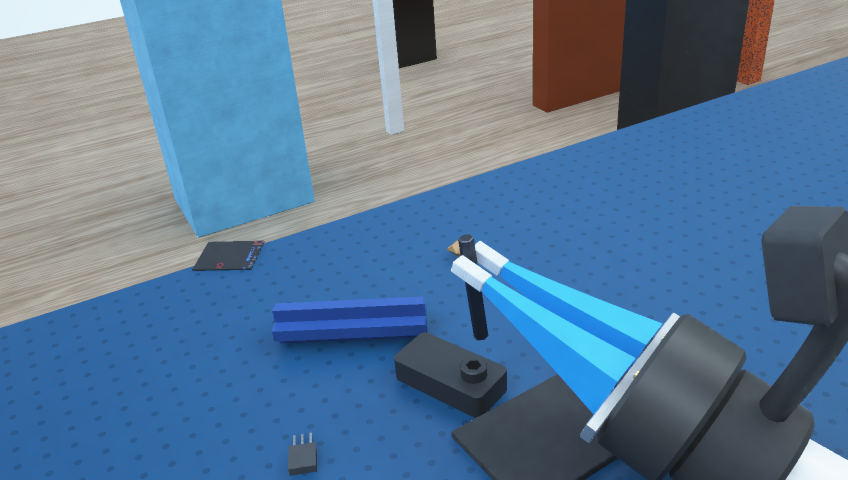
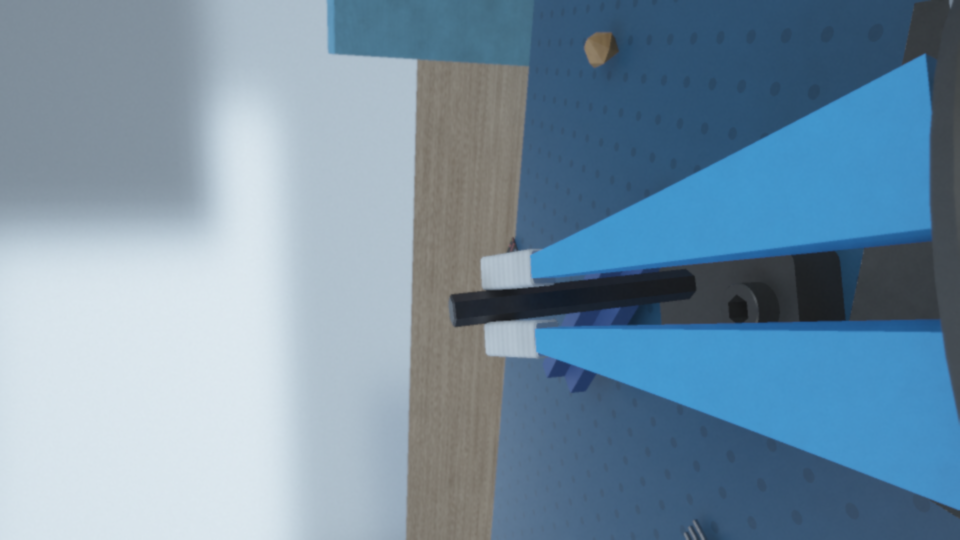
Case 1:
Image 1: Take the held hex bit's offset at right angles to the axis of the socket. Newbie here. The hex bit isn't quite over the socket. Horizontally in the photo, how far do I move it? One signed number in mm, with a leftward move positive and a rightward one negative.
+5.6 mm

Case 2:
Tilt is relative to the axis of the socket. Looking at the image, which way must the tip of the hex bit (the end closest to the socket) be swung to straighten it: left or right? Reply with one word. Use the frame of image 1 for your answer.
left

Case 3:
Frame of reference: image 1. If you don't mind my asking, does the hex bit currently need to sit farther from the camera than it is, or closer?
closer

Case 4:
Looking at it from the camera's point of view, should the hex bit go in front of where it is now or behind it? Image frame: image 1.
front
